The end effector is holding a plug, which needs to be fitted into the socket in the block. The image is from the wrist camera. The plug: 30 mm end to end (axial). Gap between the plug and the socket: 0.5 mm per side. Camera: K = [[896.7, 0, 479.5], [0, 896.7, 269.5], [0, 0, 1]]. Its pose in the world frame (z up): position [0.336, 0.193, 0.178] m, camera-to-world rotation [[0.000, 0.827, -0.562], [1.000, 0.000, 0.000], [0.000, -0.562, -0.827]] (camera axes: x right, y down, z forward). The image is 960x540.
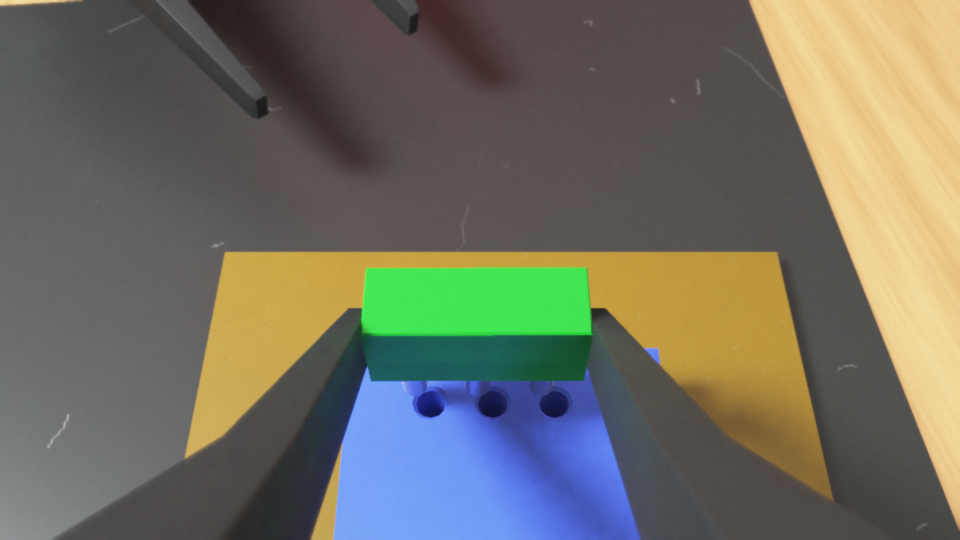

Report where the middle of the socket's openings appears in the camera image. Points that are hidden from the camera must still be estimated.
x=492, y=402
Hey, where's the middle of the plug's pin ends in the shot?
x=477, y=384
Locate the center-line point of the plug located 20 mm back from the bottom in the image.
x=477, y=331
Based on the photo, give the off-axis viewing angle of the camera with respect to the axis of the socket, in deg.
26 degrees
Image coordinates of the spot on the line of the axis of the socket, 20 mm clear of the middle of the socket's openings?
x=494, y=352
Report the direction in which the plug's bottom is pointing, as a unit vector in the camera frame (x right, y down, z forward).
[0.01, 0.56, 0.83]
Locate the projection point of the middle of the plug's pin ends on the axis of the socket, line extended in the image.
x=492, y=391
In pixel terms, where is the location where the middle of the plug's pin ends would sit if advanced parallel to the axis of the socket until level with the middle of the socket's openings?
x=478, y=396
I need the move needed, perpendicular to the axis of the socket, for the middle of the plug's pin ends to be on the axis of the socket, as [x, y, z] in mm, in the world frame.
[1.3, 2.9, 0.0]
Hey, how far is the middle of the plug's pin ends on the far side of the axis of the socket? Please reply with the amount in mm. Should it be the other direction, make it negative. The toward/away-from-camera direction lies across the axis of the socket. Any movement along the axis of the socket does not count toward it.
1
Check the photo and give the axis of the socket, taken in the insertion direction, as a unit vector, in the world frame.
[0.00, 0.00, -1.00]
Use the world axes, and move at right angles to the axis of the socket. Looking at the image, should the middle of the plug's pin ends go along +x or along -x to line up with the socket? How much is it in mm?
+x, 1 mm
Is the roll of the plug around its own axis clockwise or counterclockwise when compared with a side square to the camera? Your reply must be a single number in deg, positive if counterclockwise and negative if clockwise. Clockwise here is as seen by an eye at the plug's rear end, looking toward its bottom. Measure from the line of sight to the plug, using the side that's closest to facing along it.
-1
